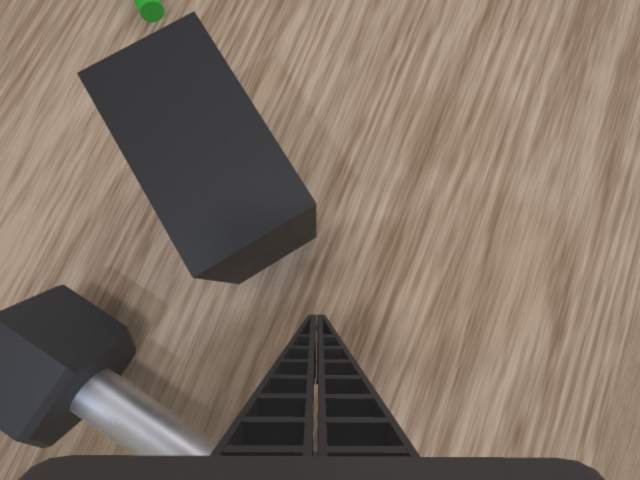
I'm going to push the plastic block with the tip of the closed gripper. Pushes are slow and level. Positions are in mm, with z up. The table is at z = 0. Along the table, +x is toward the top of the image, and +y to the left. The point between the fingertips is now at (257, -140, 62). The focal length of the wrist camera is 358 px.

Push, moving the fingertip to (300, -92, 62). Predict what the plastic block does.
It slides, and turns clockwise by about 10° (seen from above).

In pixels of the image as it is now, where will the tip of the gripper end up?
(212, 238)

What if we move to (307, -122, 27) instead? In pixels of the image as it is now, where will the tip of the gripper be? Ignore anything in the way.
(284, 234)

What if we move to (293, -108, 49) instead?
(251, 255)

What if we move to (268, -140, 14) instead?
(316, 305)

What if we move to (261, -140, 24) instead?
(316, 318)

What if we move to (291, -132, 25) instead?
(302, 263)

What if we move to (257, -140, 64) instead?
(316, 333)

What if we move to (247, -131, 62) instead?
(295, 355)
